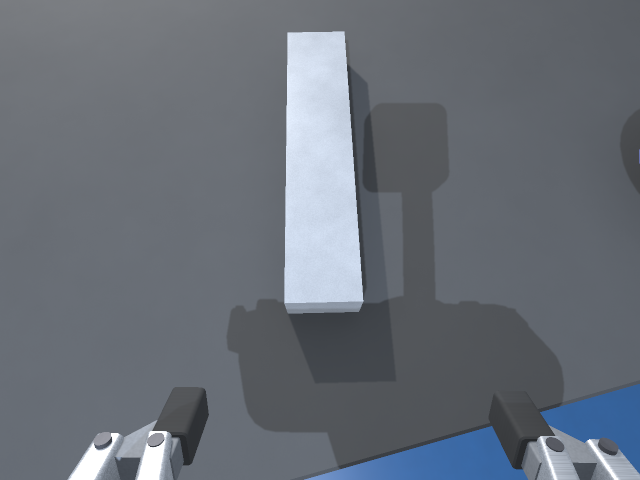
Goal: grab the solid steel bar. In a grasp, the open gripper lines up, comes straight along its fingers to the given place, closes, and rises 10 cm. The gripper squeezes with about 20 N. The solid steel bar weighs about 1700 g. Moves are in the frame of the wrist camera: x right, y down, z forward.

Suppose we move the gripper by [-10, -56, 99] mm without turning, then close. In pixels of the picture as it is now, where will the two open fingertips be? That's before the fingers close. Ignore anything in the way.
[239, 240] and [401, 241]

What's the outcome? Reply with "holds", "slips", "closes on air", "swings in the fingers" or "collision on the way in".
swings in the fingers

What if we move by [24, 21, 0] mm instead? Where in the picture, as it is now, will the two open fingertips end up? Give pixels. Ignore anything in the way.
[278, 465] and [562, 468]

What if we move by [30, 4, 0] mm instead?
[294, 415] and [577, 418]

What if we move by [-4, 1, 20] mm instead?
[211, 382] and [456, 385]

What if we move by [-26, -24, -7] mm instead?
[122, 336] and [420, 339]
